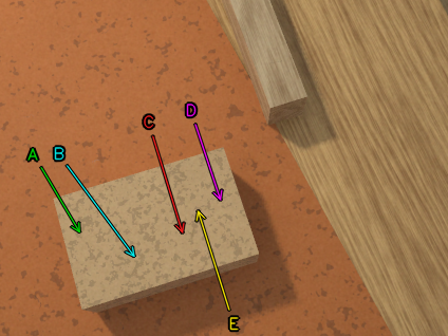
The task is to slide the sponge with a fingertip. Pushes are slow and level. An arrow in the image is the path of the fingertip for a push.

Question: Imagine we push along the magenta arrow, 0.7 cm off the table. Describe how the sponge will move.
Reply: It slides, and turns clockwise by about 35° (seen from above).
